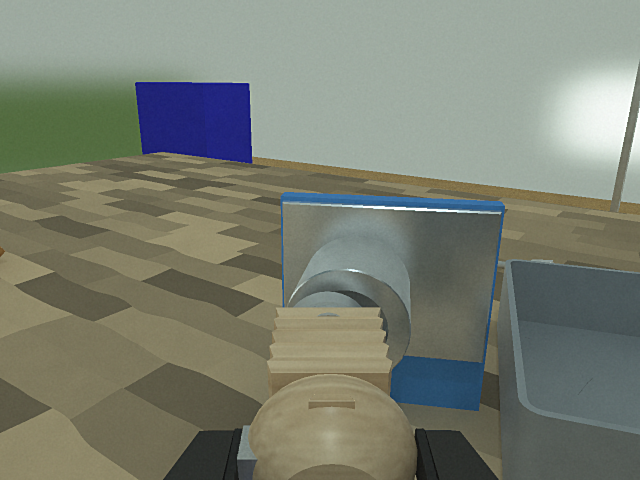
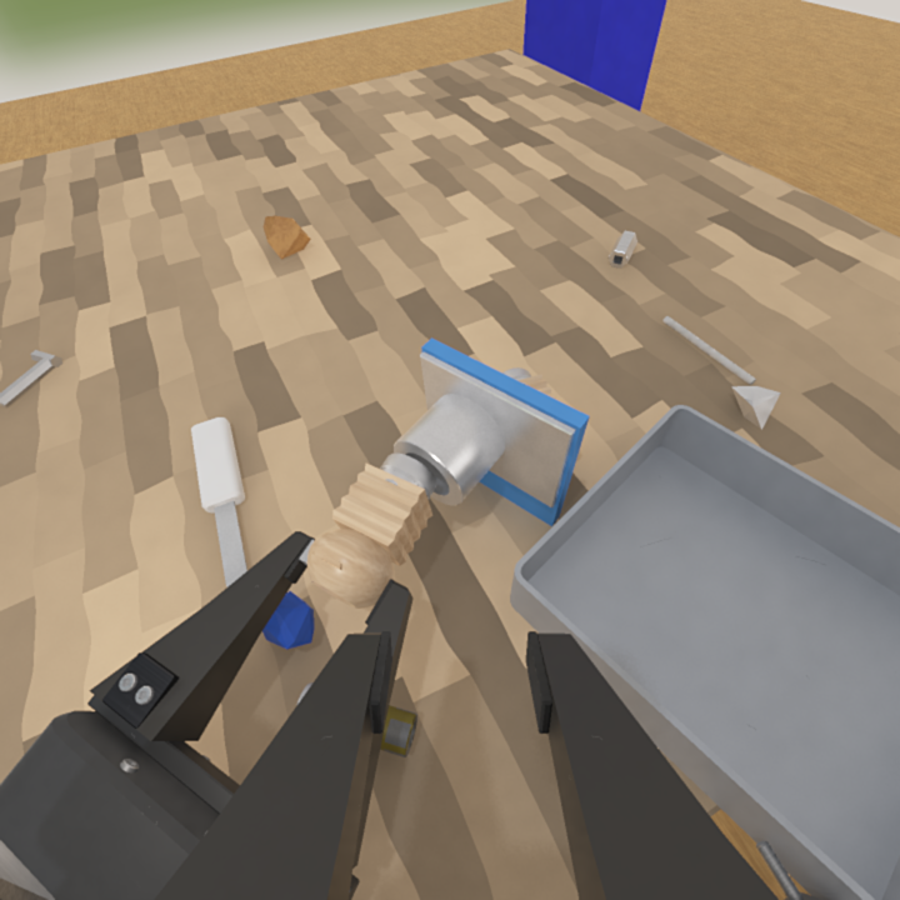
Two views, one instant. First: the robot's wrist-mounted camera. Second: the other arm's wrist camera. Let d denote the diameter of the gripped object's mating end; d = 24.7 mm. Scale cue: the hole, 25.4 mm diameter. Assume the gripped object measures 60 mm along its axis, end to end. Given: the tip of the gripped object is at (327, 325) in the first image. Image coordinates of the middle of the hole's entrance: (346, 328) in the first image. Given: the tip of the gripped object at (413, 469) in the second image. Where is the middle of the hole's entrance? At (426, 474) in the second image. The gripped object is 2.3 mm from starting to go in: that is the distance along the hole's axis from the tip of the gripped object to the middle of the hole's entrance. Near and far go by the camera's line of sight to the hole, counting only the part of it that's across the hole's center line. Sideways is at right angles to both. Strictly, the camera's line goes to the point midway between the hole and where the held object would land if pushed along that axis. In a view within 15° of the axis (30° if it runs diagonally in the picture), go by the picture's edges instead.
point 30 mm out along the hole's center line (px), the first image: (332, 387)
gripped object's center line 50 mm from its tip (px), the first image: (330, 461)
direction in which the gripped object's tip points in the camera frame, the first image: [0.00, -0.39, 0.92]
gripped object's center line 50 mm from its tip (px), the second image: (348, 571)
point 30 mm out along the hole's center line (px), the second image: (379, 524)
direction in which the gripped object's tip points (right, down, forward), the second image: [0.47, -0.78, 0.42]
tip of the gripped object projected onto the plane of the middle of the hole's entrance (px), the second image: (416, 466)
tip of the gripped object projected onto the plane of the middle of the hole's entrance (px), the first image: (328, 322)
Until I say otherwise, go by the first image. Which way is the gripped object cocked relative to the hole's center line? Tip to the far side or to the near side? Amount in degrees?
near side, 3°
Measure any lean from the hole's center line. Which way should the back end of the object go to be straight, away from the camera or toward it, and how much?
Toward the camera, 3 degrees.
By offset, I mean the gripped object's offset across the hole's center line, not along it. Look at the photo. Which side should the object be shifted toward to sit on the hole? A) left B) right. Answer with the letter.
B
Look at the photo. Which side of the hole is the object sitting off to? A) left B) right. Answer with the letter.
A
